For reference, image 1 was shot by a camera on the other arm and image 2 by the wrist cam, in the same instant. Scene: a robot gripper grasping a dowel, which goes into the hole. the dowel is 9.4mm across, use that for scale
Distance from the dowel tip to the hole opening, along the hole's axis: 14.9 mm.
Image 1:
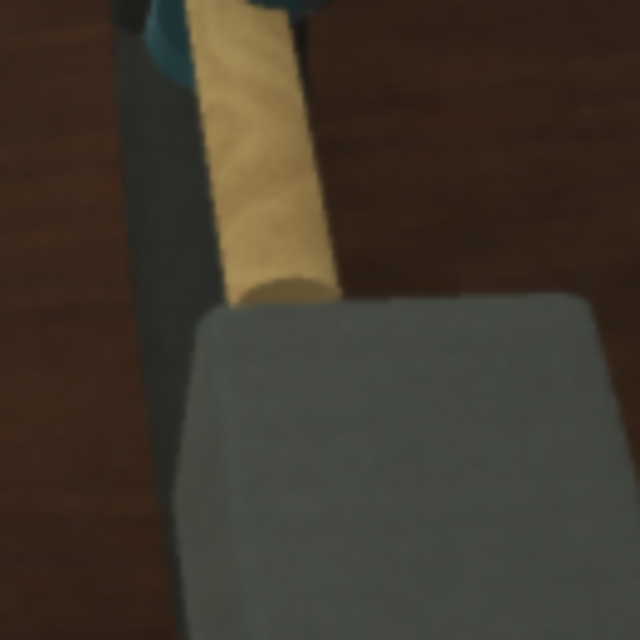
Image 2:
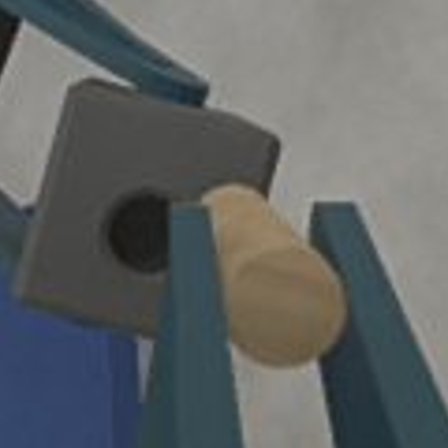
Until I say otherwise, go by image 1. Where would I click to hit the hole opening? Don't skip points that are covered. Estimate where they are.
x=388, y=398
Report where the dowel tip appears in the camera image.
x=286, y=310
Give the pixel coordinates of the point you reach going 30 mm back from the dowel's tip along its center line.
x=243, y=55
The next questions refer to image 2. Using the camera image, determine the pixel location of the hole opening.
x=148, y=235
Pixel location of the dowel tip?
x=232, y=226
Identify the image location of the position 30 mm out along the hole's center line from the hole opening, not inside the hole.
x=152, y=269
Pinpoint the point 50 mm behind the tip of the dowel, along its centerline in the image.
x=275, y=294
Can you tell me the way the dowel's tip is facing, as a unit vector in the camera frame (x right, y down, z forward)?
[0.01, 0.14, 0.99]
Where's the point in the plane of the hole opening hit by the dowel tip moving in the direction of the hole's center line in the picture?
x=224, y=213
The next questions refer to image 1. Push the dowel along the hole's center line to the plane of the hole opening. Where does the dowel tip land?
x=310, y=458
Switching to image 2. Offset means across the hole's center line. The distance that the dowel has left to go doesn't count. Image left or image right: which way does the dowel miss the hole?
Image right
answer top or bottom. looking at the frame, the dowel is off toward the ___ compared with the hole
top
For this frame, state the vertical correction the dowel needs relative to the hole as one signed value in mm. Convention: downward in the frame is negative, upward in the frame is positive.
-3 mm
